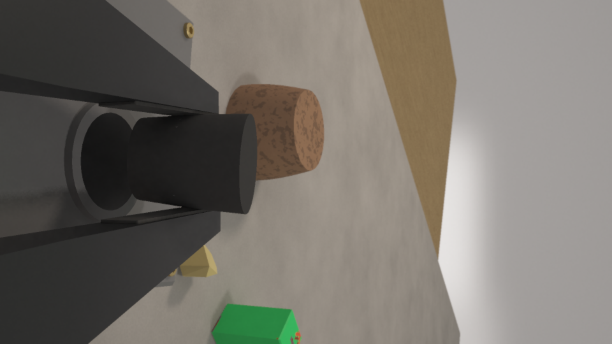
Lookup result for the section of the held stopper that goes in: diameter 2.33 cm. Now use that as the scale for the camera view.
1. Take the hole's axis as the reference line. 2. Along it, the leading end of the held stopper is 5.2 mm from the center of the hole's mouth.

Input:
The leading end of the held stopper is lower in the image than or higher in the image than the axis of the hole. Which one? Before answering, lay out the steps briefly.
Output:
Leading end at (142, 158), hole at (112, 161)
Gap along the axis ≈ 5.2 mm
Pushed straight in, it lands at (124, 158)
Its miss has a component of 2.7 px toward the top of the picture
Scale that way ≈ 4.04 px/mm
Offset = 2.7 / 4.04 = 0.7 mm
Final answer: Higher
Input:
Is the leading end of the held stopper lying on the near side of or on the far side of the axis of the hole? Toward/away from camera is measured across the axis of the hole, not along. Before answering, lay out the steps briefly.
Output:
Leading end at (142, 158), hole at (112, 161)
Gap along the axis ≈ 5.2 mm
Pushed straight in, it lands at (124, 158)
Its miss has a component of 12.2 px to the far side
Scale that way ≈ 2.37 px/mm
Offset = 12.2 / 2.37 = 5.1 mm
Final answer: Far side
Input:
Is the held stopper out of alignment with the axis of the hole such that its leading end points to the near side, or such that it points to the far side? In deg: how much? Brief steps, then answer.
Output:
Leading end at (142, 158)
20 mm back along its center line: (221, 162)
If it were straight, that would be at (216, 158)
The difference has a component of 6.8 px to the far side
At about 1.71 px/mm, that's 6.8 / 1.71 = 4.0 mm
Its tail end leans asin(4.0 / 20) = 12° that way, so its leading end points to the near side
Final answer: Near side, 12°
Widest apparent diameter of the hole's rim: 98 px
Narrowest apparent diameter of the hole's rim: 58 px
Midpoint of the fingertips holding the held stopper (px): (207, 161)
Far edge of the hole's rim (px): (139, 161)
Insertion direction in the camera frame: [-0.96, -0.01, 0.27]
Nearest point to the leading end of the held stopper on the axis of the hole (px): (131, 161)
